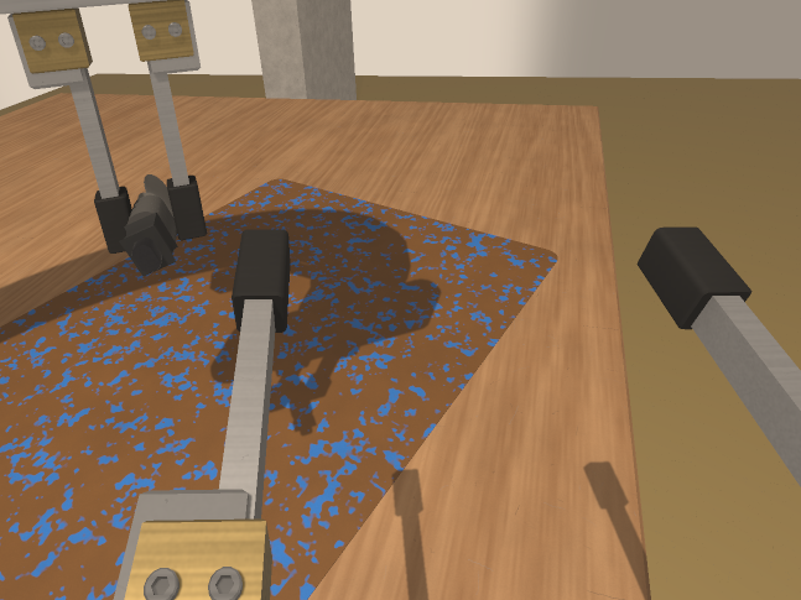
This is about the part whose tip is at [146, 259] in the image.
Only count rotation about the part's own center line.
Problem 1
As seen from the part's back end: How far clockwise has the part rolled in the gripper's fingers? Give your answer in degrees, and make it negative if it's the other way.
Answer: 17
